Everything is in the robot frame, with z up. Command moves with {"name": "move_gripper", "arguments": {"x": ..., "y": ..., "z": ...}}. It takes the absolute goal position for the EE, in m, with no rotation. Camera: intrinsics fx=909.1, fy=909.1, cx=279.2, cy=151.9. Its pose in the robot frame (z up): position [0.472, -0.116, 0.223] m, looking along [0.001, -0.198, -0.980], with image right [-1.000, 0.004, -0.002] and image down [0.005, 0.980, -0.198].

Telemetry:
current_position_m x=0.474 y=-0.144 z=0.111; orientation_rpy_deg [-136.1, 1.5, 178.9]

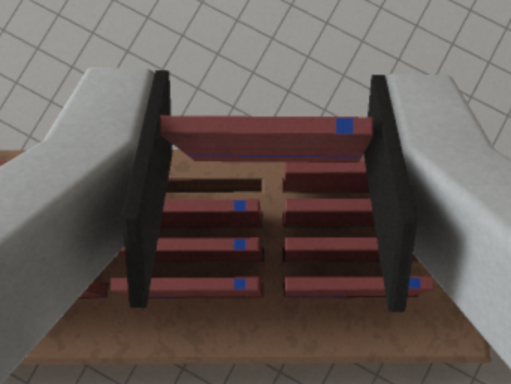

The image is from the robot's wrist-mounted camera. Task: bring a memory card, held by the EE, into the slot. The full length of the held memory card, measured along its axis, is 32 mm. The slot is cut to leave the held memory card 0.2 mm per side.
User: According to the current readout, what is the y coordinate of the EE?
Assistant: -0.144
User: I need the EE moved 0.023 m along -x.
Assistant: {"name": "move_gripper", "arguments": {"x": 0.451, "y": -0.144, "z": 0.111}}
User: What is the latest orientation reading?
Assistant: [-136.1, 1.5, 178.9]
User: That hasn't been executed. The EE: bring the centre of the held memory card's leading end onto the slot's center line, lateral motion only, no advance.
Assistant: {"name": "move_gripper", "arguments": {"x": 0.489, "y": -0.146, "z": 0.111}}
